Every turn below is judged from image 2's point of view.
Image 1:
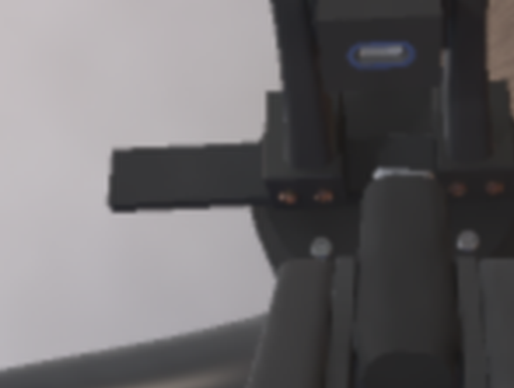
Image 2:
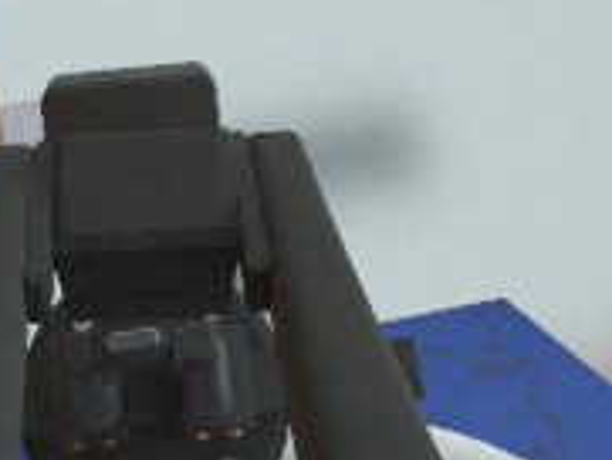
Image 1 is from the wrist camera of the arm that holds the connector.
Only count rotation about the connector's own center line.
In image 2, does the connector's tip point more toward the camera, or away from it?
toward

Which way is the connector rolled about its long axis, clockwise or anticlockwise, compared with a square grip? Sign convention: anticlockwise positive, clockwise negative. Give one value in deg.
4
